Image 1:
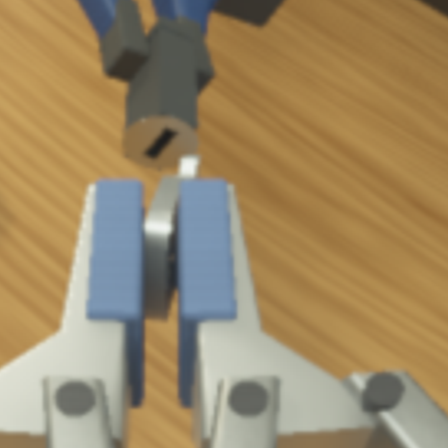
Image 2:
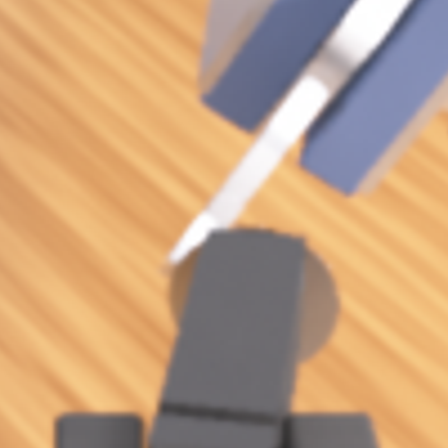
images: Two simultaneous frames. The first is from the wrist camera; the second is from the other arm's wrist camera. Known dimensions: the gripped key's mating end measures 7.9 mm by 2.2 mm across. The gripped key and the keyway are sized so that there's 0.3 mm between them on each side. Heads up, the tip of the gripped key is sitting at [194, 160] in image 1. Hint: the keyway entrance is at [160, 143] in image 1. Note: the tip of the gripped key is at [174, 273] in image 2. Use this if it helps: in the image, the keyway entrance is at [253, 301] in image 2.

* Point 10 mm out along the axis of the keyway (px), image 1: [160, 184]
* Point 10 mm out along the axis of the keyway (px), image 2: [265, 241]
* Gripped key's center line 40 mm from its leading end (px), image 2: [371, 9]
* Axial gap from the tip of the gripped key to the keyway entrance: 0.002 m
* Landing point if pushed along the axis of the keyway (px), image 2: [171, 284]
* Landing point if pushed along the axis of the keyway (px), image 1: [193, 153]

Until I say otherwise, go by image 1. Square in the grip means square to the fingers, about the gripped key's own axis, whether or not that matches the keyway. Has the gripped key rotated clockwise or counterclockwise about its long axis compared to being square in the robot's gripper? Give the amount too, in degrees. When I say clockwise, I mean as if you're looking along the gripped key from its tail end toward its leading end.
Clockwise, 2°

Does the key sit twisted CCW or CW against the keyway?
It sits twisted 30° CCW.

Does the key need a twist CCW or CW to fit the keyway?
It needs a 30° twist CW.

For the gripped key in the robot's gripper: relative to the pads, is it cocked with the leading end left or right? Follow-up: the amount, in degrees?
Right, 10°

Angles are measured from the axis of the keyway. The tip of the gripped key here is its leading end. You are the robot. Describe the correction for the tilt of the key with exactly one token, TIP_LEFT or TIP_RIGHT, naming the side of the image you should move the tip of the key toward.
TIP_LEFT

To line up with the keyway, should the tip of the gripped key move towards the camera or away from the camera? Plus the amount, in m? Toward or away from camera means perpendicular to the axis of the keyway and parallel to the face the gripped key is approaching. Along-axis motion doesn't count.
Towards, 0.003 m

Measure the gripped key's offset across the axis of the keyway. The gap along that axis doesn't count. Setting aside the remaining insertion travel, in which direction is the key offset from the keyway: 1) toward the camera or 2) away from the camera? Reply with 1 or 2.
2

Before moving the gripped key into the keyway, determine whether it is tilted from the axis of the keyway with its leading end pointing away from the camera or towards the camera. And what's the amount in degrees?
Away, 23°

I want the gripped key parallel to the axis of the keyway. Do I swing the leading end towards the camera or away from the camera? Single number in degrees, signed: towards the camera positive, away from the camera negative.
23

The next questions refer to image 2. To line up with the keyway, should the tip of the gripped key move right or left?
Right

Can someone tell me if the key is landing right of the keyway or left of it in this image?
It's landing left of it.
